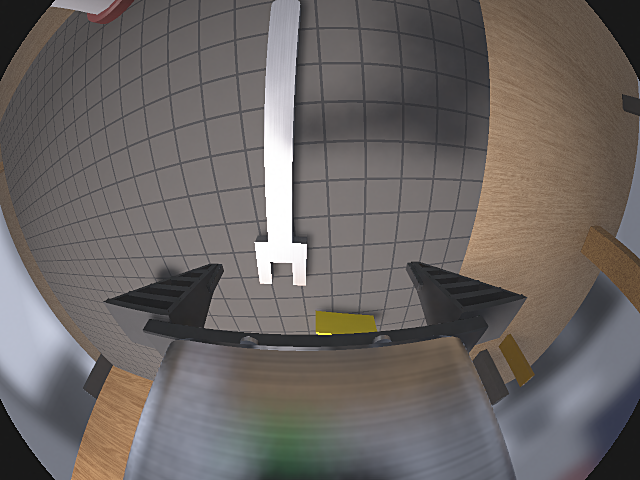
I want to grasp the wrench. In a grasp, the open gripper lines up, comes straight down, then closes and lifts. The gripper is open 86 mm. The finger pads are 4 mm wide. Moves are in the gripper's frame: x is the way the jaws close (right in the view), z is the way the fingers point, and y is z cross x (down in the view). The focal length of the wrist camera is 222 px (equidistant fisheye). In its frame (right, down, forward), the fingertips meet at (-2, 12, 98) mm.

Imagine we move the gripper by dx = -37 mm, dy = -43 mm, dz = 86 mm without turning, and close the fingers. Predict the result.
The fingers miss it, and close on air.

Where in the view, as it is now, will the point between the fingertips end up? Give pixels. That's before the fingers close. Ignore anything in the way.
(264, 148)

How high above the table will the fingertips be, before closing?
25 mm

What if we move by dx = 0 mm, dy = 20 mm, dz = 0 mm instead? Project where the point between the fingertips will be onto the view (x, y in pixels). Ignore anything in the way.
(315, 300)

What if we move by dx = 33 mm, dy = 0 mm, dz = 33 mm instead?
(371, 232)
